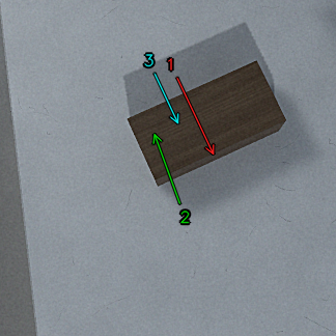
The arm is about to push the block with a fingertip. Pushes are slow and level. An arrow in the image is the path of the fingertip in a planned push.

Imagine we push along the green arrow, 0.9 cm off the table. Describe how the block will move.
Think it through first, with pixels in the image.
The push goes from (179, 203) to (154, 134).
In the image, it goes mostly up.
The center of mass is at (205, 125).
The push's line passes left of the center of mass.
Pushing up, left of the center of mass, turns it clockwise.
Answer: It slides, and turns clockwise by about 40° (seen from above).
